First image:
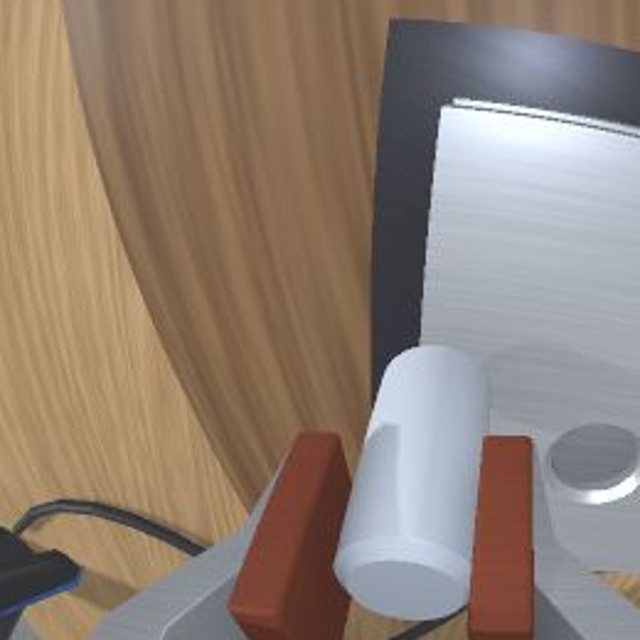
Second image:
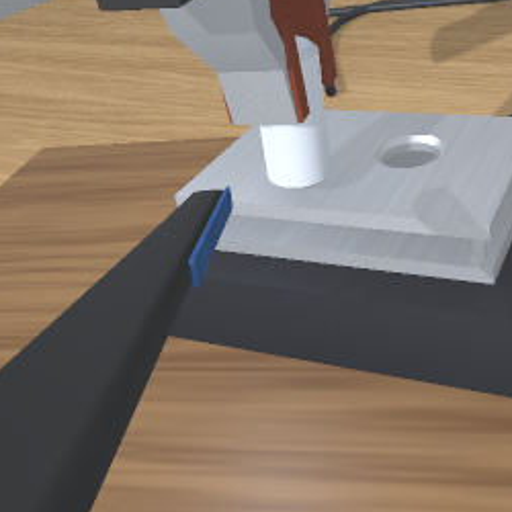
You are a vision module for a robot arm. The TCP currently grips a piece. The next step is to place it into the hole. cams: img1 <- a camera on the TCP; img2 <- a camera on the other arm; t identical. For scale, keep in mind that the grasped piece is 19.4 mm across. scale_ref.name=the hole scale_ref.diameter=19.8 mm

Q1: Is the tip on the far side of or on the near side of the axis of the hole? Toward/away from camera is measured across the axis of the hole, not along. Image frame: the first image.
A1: Near side
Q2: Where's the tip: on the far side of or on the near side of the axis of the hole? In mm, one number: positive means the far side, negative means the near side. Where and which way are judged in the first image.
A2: -27.1
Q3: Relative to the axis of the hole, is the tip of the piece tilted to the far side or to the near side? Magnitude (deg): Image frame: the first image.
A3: 4° to the near side
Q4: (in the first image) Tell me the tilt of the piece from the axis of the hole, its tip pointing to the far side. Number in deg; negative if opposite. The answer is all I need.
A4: -4
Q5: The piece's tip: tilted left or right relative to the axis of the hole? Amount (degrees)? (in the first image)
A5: 1° left
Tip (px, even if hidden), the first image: [437, 383]
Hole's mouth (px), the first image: [596, 466]
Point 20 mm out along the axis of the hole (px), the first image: [604, 536]
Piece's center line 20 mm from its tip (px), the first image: [423, 465]
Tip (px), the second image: [300, 177]
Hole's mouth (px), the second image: [409, 150]
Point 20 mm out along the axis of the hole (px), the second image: [402, 96]
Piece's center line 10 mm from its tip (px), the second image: [296, 148]
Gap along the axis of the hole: 8.0 mm
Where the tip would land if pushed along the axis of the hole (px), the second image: [305, 199]
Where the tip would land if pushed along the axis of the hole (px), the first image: [443, 359]
